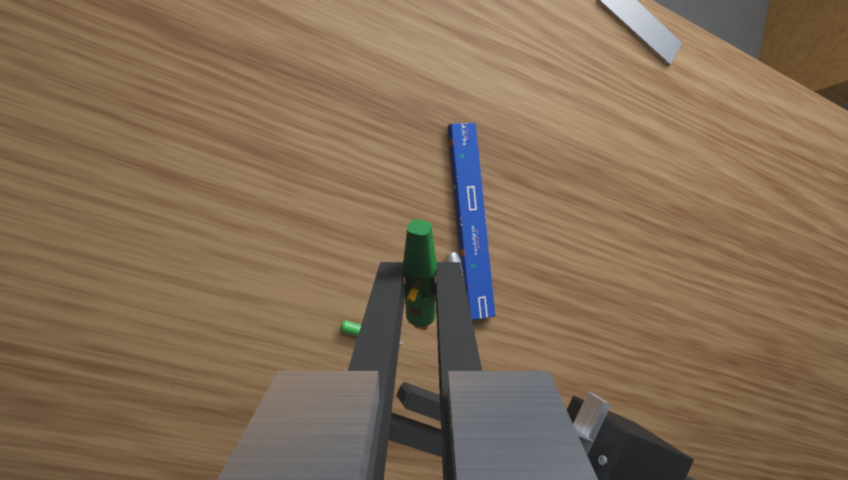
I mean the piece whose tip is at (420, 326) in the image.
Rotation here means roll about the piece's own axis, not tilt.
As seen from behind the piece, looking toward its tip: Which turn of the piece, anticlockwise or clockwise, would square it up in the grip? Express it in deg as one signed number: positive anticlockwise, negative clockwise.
+18
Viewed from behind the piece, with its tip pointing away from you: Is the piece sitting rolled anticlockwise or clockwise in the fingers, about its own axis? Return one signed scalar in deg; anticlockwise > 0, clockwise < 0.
-18
